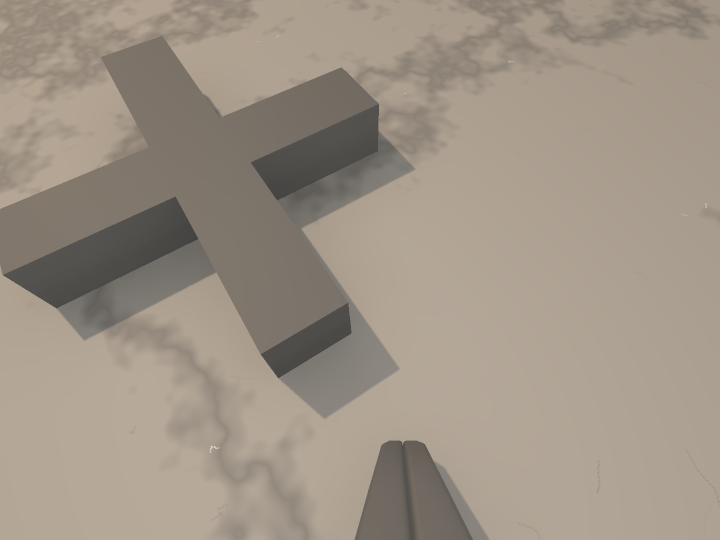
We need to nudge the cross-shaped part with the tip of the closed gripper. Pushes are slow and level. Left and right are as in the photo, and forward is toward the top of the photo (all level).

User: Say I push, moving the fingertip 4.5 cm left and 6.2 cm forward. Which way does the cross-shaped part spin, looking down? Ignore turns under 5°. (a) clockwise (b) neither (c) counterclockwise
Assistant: b

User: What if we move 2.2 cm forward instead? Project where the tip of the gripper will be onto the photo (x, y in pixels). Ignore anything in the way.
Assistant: (399, 373)

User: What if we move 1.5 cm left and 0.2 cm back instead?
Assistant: (351, 456)

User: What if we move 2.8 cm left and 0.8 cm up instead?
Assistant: (303, 445)

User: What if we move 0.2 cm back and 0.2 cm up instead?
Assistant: (403, 456)
